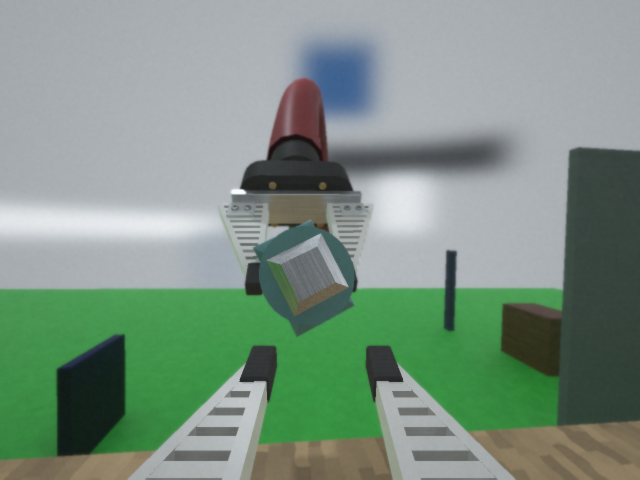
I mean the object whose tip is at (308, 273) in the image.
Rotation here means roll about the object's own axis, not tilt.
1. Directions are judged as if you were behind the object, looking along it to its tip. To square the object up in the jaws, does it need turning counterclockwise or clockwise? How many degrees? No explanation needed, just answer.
26° counterclockwise

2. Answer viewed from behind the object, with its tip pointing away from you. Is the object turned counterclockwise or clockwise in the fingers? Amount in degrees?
26° clockwise

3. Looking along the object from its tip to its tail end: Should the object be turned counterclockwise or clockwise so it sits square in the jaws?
Clockwise

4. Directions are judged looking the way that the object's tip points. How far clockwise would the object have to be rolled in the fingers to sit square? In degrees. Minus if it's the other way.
-26
